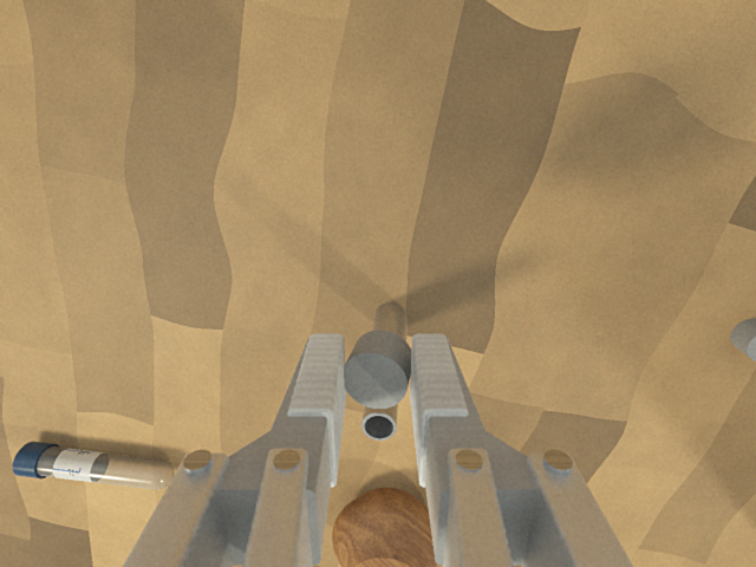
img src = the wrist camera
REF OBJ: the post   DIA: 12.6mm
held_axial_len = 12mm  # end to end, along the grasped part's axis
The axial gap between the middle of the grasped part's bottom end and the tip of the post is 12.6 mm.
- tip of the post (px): (378, 427)
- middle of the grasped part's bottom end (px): (383, 356)
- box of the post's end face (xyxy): [361, 413, 396, 441]
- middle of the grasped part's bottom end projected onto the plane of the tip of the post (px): (385, 334)
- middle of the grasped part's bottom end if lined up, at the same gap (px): (376, 454)
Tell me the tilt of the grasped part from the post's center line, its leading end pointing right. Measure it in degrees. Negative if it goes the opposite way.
8
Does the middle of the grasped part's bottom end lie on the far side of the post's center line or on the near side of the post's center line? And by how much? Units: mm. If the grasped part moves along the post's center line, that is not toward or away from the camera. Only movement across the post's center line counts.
near side, 37.8 mm
